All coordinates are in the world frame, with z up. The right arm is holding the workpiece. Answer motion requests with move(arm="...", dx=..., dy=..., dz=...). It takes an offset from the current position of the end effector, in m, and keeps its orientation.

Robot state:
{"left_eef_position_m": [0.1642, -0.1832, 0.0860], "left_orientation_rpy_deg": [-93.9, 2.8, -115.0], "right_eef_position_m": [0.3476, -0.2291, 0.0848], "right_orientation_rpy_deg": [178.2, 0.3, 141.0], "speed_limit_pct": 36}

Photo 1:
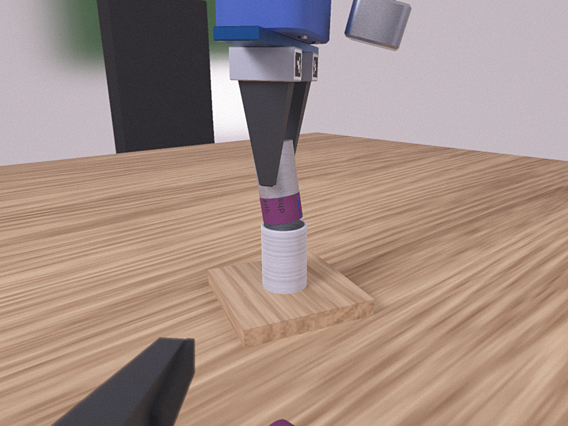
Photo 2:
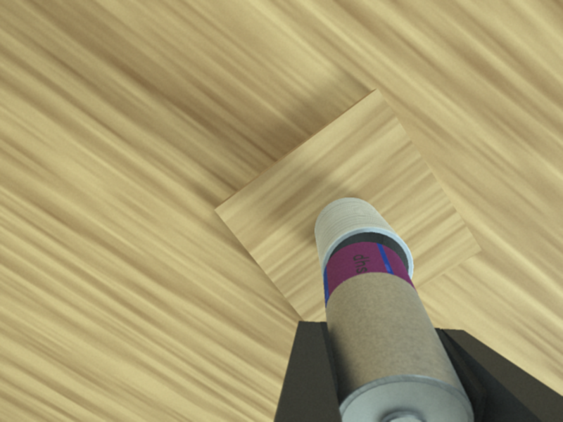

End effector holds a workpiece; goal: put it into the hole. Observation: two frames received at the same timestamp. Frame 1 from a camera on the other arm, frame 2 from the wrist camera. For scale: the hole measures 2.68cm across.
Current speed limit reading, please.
36%
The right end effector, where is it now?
[0.3476, -0.2291, 0.0848]
